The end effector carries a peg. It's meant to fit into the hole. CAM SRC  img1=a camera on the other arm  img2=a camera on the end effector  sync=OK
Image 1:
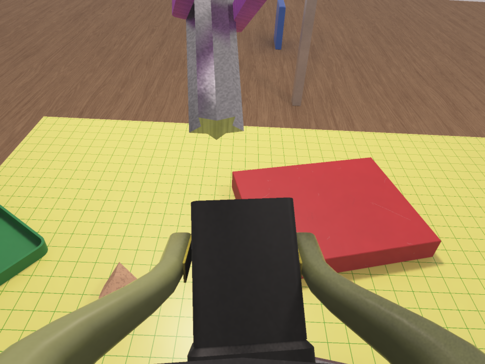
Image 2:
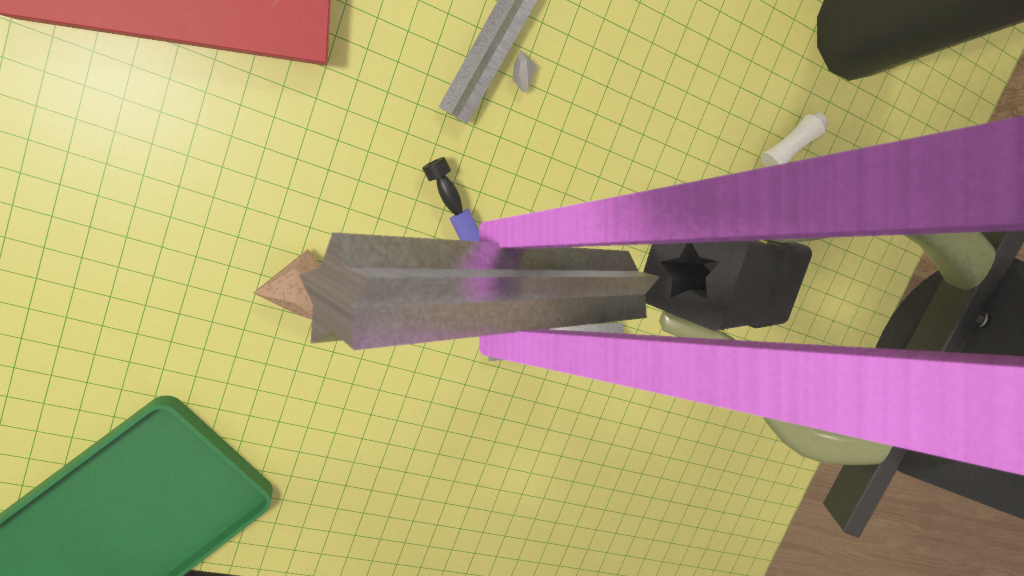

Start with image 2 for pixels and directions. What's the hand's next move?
Shift the peg 4.6 mm toward the top of the picture and 4.7 mm nearer to the camera. Then push it straight in.
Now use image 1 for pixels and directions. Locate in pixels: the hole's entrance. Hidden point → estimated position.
(239, 210)
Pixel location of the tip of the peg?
(216, 128)
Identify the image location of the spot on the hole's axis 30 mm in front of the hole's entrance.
(234, 123)
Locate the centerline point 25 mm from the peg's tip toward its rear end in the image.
(213, 65)
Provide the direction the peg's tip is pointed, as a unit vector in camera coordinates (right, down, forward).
[0.07, 0.95, -0.30]
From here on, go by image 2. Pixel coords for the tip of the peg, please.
(628, 287)
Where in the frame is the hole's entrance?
(688, 271)
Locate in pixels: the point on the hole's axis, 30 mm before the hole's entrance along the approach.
(643, 270)
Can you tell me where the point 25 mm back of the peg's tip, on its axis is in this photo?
(577, 288)
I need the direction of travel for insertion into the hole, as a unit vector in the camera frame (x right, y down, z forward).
[0.63, 0.00, 0.78]
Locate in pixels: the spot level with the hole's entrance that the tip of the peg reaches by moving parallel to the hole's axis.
(674, 286)
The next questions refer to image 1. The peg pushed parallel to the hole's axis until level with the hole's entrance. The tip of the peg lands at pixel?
(220, 213)
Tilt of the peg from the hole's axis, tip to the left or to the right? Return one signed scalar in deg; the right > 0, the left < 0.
1
